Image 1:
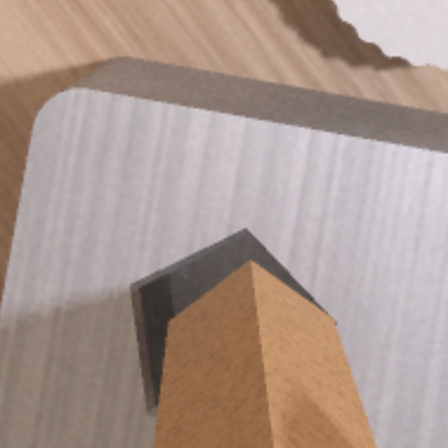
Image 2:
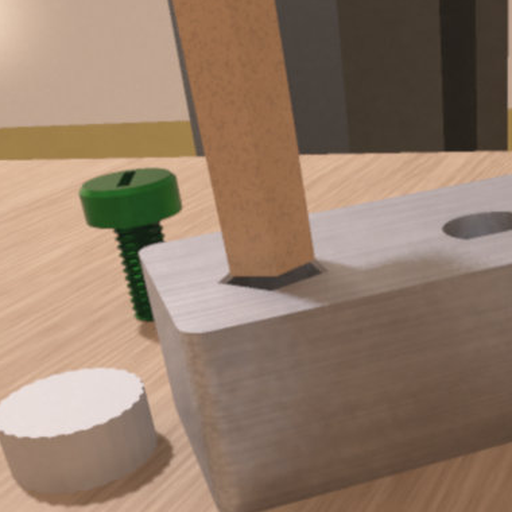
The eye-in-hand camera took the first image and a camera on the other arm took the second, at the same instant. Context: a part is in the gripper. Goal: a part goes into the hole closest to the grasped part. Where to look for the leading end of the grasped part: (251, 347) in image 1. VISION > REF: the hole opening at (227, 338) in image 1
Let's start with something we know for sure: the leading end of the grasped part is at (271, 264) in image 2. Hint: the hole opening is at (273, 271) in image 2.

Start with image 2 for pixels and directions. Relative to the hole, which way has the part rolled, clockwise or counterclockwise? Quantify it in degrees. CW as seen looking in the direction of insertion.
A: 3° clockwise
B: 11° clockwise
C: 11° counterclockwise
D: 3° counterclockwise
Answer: C

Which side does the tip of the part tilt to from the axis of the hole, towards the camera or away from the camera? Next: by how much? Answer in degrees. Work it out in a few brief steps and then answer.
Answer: Tip at (271, 264)
30 mm back along its center line: (243, 112)
If it were straight, that would be at (248, 112)
The difference has a component of 1.0 px away from the camera
At about 0.8 px/mm, that's 1.0 / 0.8 = 1.2 mm
Its rear end leans asin(1.2 / 30) = 2° that way, so its tip points towards the camera
=> towards, 2°

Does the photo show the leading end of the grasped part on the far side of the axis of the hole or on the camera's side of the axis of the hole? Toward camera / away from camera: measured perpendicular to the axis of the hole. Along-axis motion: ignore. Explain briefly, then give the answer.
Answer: Image 2: tip at (271, 264), hole at (273, 271)
Image 1: tip at (251, 347), hole at (227, 338)
Let g be the gap along the axis, d the offset away from image 2's camera, and s the offset to the right in image 2
s ≈ -0.3 mm
In image 2 it looks 1.5 mm out along the axis: 0.95 g + 0.31 d = 1.5
In image 1 it looks 2.8 mm across the axis (right is positive): 0.97 d - 0.25 s = 2.8
Solving: g = 0.7 mm, d = 2.8 mm
=> far side

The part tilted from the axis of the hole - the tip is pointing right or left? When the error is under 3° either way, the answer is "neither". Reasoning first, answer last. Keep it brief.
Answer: Tip at (271, 264)
30 mm back along its center line: (243, 112)
If it were straight, that would be at (248, 112)
The difference has a component of 5.2 px left
At about 5.14 px/mm, that's 5.2 / 5.14 = 1.0 mm
Its rear end leans asin(1.0 / 30) = 2° that way, so its tip points right
=> neither

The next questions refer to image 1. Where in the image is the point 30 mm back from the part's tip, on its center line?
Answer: (261, 445)

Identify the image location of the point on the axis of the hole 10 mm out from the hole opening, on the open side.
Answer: (223, 366)

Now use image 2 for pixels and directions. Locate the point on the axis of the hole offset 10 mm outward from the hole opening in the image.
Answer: (266, 223)

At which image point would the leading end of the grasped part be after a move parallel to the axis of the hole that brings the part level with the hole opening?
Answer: (271, 267)

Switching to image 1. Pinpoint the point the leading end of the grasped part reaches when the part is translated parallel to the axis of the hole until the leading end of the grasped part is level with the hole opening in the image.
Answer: (251, 345)
